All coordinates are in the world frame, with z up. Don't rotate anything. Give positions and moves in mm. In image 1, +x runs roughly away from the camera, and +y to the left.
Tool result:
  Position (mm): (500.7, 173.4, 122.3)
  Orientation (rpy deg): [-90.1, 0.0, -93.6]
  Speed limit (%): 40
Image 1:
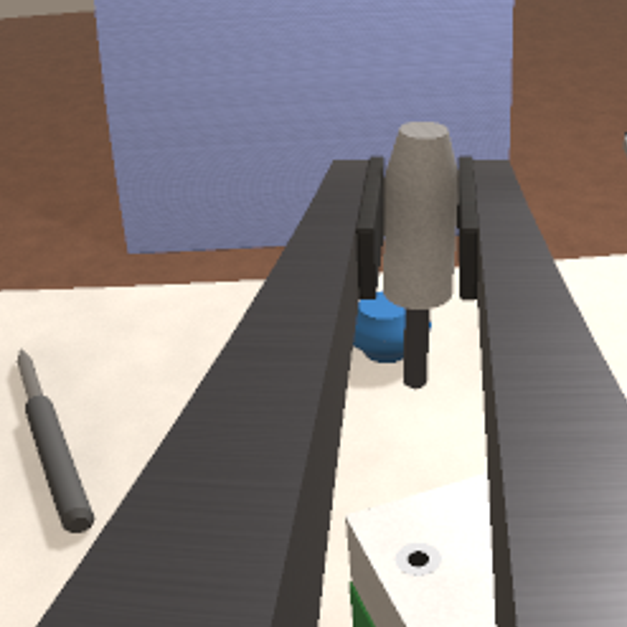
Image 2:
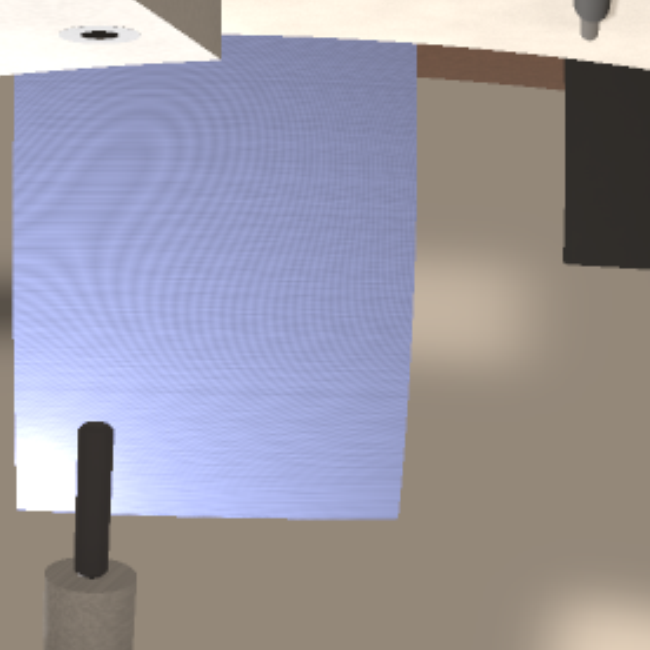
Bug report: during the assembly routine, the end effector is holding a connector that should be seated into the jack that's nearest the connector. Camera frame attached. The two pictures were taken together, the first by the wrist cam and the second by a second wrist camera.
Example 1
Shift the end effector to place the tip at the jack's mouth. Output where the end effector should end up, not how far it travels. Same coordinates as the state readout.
(500.2, 173.5, 79.8)
